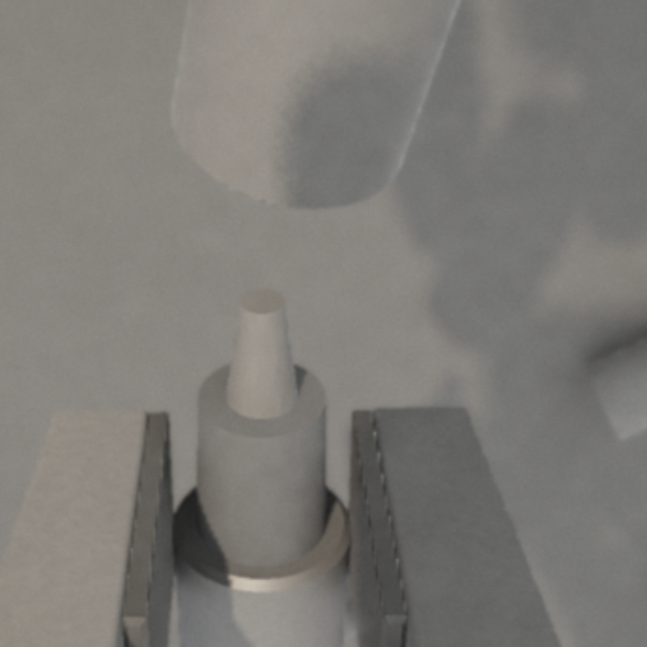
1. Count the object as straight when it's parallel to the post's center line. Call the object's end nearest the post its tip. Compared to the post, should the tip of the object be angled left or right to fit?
Right.

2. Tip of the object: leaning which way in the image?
Left

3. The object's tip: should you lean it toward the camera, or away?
toward

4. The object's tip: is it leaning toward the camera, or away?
away

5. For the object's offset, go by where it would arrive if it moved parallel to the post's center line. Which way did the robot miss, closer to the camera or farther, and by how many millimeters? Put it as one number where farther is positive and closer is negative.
-1 mm

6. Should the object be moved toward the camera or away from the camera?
away from the camera

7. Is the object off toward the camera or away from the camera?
toward the camera

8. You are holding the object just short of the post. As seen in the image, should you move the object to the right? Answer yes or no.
No
